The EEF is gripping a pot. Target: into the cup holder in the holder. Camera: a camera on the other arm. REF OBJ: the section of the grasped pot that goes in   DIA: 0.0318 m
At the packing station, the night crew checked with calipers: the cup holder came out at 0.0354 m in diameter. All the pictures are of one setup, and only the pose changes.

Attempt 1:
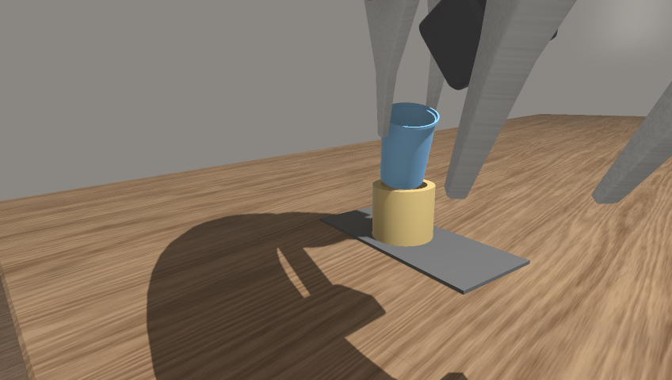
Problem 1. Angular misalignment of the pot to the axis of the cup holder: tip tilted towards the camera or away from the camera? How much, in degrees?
Away, 21.0°
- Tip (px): [401, 176]
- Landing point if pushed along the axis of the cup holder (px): [401, 185]

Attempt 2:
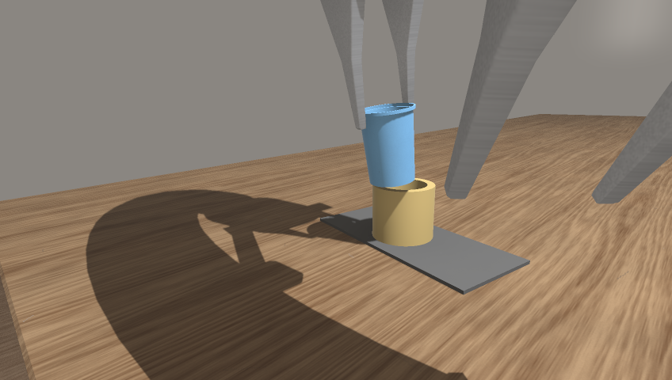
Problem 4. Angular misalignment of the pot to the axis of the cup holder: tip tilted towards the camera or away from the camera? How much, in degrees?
Away, 5.5°
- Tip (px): [392, 179]
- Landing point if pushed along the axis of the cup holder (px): [391, 190]

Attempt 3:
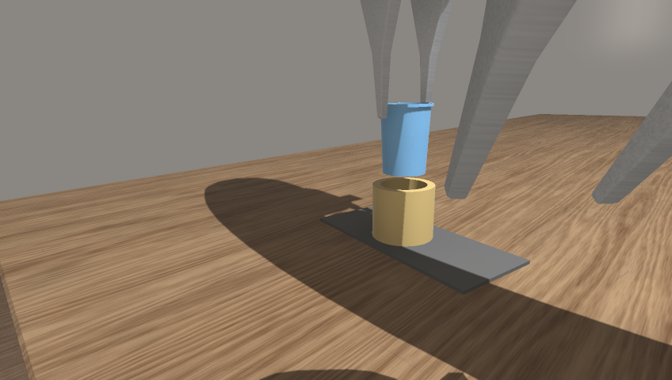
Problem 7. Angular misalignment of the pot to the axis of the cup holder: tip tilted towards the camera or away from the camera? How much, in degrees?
0.0°
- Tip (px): [403, 172]
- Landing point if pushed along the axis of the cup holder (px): [403, 184]

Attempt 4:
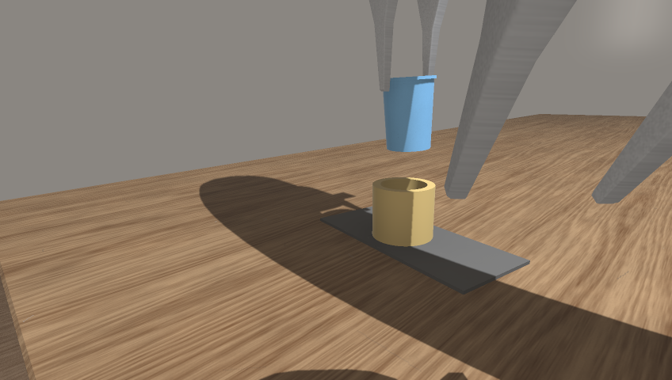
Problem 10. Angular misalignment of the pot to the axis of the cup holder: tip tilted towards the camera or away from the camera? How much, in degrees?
Away, 1.9°
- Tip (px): [408, 147]
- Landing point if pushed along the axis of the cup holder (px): [407, 183]

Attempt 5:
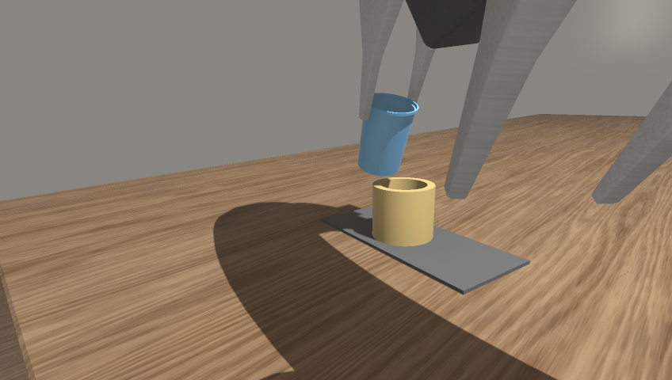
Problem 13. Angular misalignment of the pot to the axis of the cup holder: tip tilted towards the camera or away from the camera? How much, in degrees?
Away, 17.1°
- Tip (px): [378, 165]
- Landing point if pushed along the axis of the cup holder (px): [377, 182]

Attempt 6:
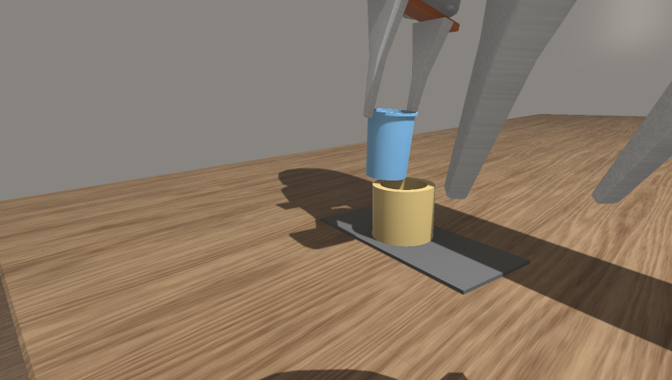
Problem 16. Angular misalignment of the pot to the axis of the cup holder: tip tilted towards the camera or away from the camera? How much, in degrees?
Away, 1.5°
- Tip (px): [385, 175]
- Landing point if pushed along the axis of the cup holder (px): [385, 179]

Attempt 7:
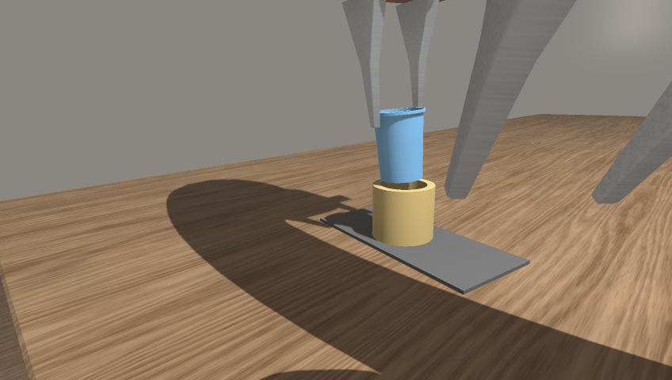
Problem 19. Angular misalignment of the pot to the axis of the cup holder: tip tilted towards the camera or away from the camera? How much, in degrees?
Away, 1.4°
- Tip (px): [401, 177]
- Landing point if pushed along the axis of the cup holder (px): [401, 183]

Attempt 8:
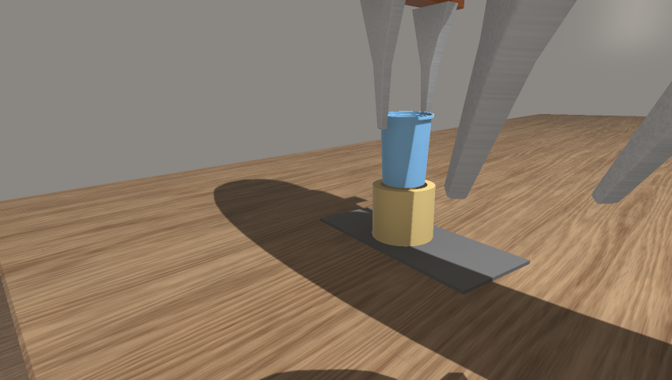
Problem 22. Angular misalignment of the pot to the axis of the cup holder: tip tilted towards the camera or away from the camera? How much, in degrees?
Away, 2.9°
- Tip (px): [403, 181]
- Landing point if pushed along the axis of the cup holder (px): [403, 183]
